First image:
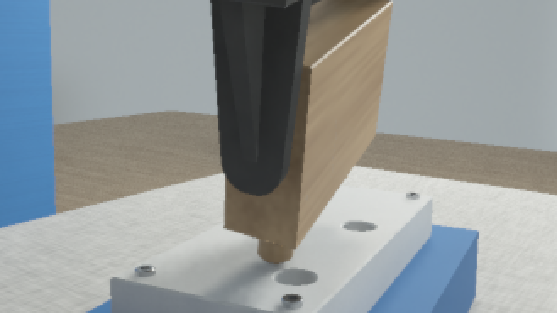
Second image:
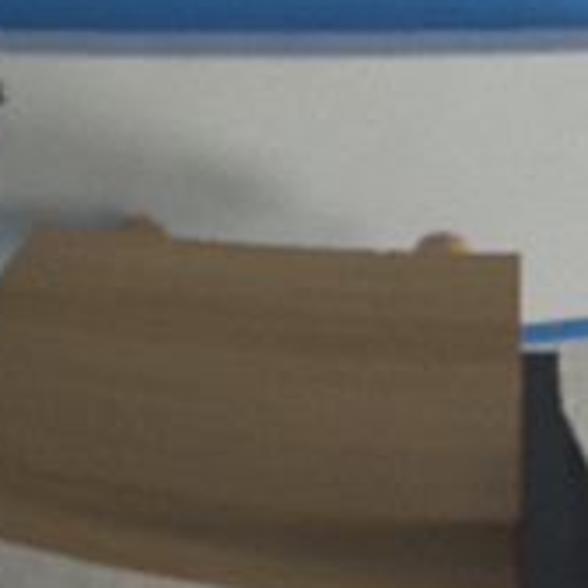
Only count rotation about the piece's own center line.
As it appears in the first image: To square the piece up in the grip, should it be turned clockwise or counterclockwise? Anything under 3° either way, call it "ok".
ok
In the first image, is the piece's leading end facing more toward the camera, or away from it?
Away
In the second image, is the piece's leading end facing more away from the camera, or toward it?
Away
